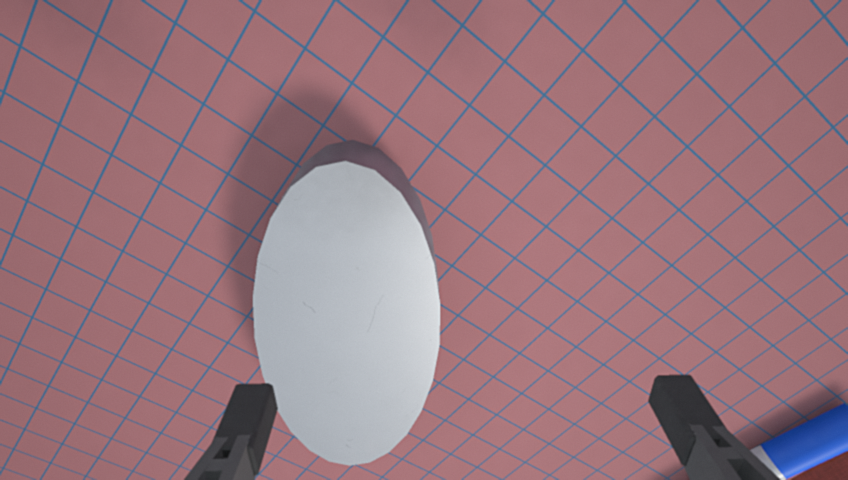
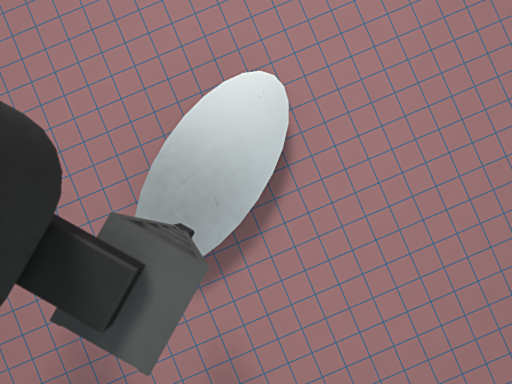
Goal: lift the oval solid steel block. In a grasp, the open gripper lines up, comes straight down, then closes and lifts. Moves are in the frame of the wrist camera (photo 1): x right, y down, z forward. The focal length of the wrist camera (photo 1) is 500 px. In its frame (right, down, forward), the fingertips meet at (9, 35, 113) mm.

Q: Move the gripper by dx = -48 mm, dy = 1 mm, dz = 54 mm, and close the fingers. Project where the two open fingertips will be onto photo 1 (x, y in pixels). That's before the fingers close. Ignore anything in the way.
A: (179, 348) and (433, 343)

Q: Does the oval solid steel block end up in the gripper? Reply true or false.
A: false

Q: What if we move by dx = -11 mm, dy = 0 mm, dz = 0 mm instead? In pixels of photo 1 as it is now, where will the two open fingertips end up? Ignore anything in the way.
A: (229, 396) and (603, 388)

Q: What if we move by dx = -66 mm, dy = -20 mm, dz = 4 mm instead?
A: (0, 305) and (364, 298)

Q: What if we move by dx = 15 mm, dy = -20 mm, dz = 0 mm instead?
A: (344, 306) and (718, 299)

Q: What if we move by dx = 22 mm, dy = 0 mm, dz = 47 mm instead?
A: (388, 350) and (651, 344)
